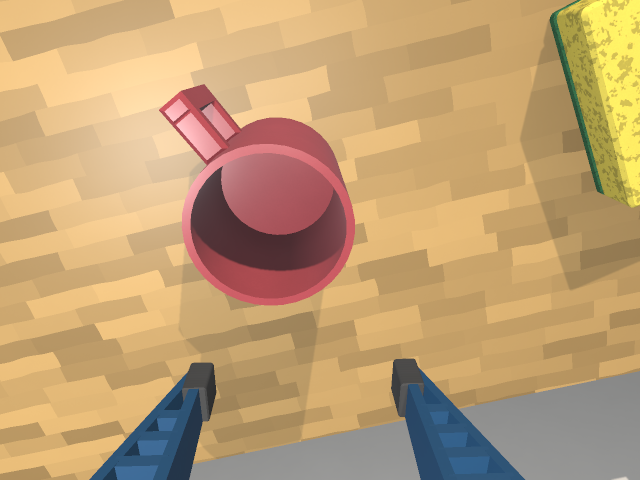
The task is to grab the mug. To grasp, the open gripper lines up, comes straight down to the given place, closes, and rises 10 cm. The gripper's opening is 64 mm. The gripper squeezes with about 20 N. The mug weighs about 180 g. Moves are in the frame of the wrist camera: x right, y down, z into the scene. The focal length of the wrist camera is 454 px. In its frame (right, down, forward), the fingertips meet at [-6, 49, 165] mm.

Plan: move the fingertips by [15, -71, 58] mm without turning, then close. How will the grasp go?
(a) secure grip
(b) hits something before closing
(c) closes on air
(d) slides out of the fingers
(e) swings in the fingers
a
